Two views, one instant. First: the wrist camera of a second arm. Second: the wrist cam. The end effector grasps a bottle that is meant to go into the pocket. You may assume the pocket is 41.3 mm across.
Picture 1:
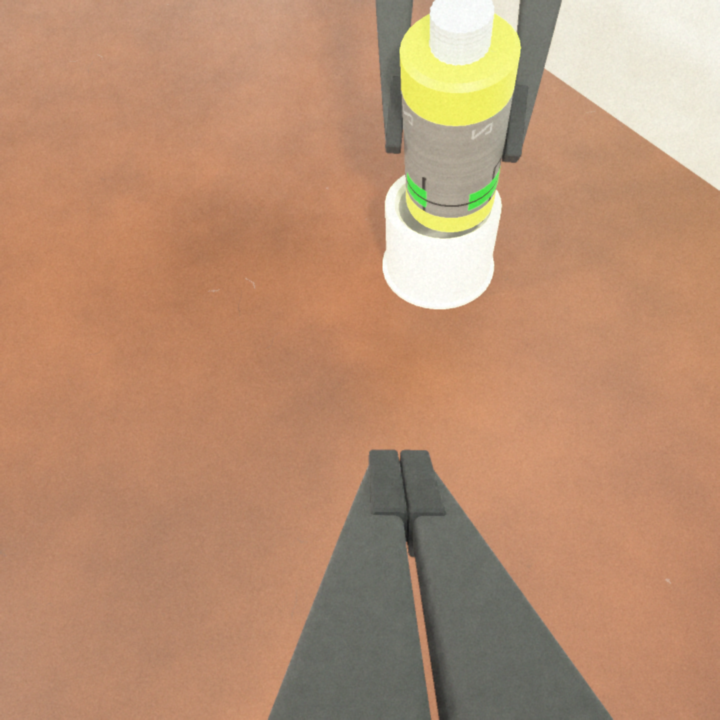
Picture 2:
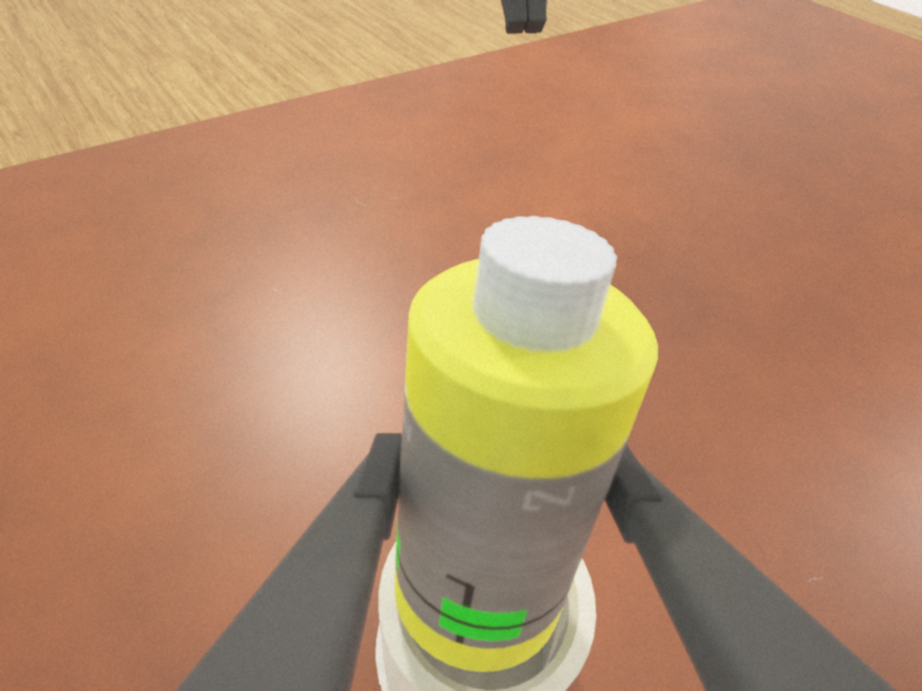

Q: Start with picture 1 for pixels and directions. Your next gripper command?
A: Tilt the bottle's back end 10° further from the camera, pivoting on its bottom. Move the bottle 3.0 mm to the left. Then slide it straight in.
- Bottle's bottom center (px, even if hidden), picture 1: (449, 197)
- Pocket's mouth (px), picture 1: (442, 203)
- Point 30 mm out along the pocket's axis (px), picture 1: (447, 149)
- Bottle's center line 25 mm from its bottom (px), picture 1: (452, 160)
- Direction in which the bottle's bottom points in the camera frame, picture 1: [0.10, 0.39, 0.91]
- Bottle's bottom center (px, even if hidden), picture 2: (476, 589)
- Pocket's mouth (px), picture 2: (487, 593)
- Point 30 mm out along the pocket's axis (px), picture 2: (502, 541)
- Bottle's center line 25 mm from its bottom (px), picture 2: (489, 526)
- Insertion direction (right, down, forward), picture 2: [-0.07, 0.68, 0.73]
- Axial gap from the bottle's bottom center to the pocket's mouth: 3.3 mm
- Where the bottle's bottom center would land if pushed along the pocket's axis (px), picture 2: (475, 594)
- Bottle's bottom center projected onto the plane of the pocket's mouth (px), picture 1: (449, 203)
